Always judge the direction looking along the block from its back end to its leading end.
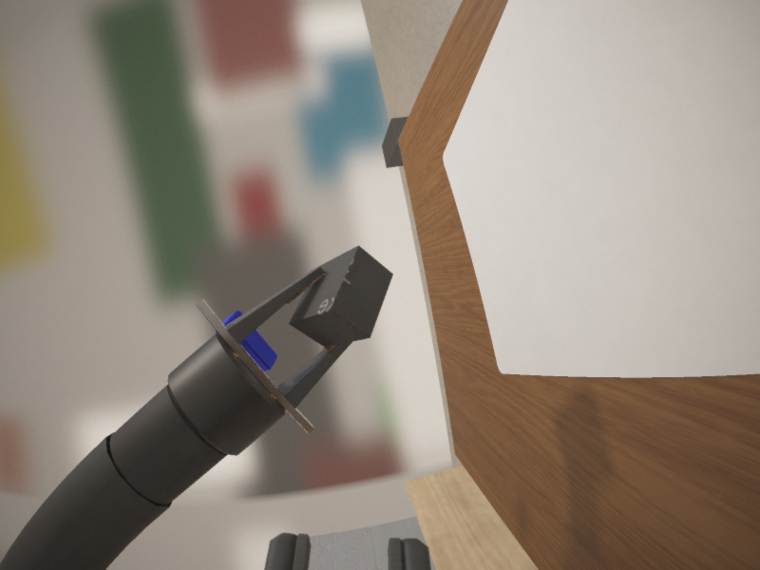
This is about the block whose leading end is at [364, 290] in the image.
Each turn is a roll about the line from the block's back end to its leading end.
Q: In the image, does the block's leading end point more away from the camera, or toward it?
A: Toward
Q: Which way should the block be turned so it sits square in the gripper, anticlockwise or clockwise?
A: Anticlockwise
